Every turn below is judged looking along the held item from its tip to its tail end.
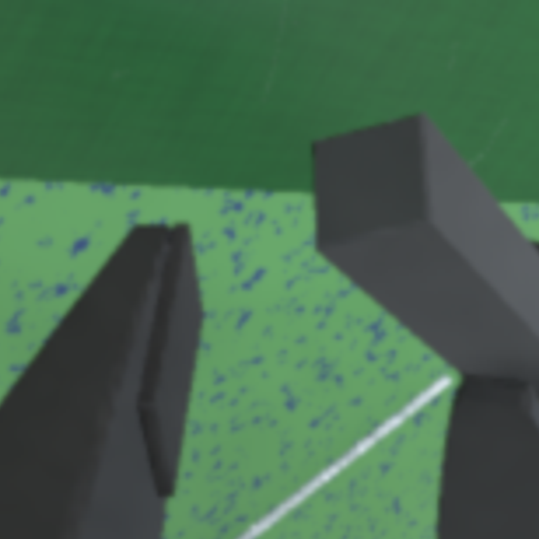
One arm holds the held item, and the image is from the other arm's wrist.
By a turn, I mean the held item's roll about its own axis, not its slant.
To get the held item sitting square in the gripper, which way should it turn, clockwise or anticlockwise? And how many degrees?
16 degrees clockwise

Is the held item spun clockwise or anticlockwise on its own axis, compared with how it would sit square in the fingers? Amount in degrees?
16 degrees anticlockwise
